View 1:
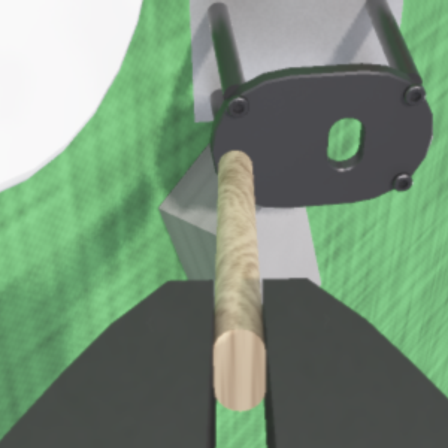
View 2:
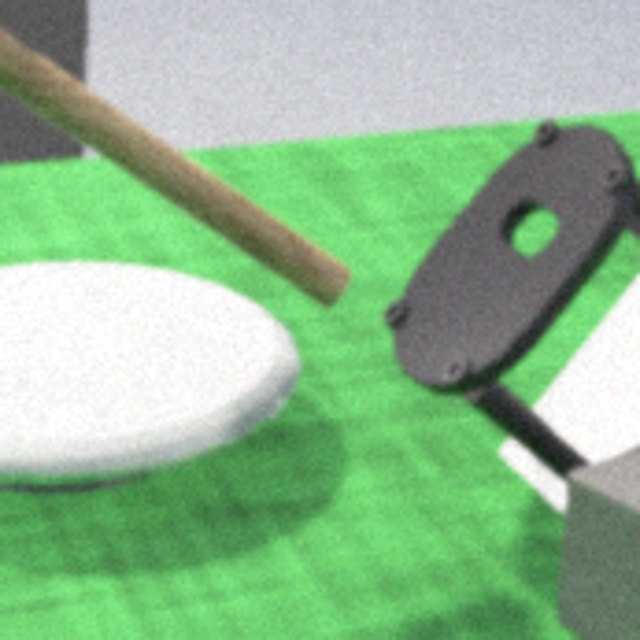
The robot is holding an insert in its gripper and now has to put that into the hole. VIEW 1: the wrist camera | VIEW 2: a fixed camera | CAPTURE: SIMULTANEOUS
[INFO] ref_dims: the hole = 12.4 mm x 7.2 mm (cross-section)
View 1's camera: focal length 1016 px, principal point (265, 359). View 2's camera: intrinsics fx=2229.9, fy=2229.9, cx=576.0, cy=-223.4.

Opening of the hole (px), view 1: (345, 145)
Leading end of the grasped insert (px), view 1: (235, 180)
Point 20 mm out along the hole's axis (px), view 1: (365, 206)
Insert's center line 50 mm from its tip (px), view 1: (237, 288)
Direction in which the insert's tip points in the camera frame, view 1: [-0.03, -0.47, 0.88]
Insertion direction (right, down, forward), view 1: [-0.14, -0.73, 0.67]
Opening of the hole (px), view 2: (527, 226)
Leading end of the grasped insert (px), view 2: (336, 287)
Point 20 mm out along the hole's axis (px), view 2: (443, 149)
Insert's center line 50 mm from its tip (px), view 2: (49, 91)
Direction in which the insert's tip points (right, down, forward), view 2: [0.79, 0.59, 0.18]
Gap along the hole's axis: 15.6 mm
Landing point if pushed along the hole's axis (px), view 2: (405, 344)
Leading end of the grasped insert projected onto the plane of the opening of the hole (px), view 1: (226, 132)
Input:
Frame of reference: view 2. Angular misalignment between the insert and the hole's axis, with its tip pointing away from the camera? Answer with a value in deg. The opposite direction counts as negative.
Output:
-19
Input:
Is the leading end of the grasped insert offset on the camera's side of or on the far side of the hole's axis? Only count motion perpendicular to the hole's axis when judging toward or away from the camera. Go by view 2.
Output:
Far side
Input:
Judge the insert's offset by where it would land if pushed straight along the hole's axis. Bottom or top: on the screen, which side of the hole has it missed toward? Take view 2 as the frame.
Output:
bottom
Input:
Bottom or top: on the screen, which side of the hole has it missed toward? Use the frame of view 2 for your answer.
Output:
bottom
